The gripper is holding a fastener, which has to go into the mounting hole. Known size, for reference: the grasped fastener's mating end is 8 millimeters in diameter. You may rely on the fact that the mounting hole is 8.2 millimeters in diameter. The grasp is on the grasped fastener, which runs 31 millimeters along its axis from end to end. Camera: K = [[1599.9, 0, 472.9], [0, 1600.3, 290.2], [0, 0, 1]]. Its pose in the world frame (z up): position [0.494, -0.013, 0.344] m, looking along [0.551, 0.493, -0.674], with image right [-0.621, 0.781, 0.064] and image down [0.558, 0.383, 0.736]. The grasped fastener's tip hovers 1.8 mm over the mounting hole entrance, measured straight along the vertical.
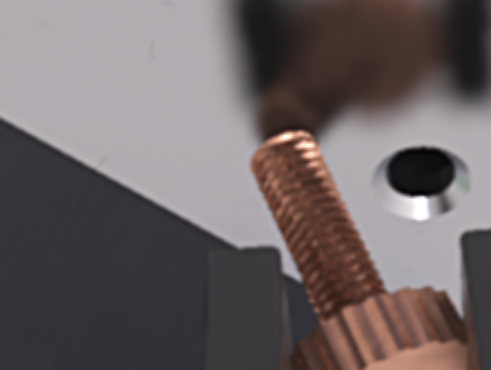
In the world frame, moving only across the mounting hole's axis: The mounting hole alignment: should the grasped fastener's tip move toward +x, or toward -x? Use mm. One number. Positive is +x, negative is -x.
-3.8

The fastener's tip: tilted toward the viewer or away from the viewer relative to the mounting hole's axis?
Toward

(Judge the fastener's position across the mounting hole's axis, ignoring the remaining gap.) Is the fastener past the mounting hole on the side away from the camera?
No

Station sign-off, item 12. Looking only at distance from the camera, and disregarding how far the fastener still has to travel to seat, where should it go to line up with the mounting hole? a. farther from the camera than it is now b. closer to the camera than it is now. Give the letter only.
a

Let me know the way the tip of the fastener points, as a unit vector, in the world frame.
[0.01, -0.46, -0.89]

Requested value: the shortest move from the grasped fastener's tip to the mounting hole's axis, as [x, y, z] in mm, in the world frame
[-3.8, 16.5, 0.0]

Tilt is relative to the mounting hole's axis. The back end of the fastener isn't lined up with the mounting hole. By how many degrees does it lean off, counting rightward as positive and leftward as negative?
+22.1°

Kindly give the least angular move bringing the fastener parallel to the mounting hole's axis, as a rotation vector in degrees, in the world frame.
[27, 0, 0]

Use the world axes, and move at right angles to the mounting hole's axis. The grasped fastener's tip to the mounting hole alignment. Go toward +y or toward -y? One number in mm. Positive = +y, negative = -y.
16.5
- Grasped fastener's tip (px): [281, 152]
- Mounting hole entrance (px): [421, 182]
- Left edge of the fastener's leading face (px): [249, 164]
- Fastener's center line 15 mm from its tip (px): [334, 264]
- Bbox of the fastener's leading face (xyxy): [249, 130, 313, 173]
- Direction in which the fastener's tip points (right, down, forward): [-0.42, -0.83, 0.37]
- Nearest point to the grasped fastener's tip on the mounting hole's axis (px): [422, 194]
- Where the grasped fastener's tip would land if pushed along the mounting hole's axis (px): [281, 141]
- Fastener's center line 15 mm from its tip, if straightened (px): [279, 250]
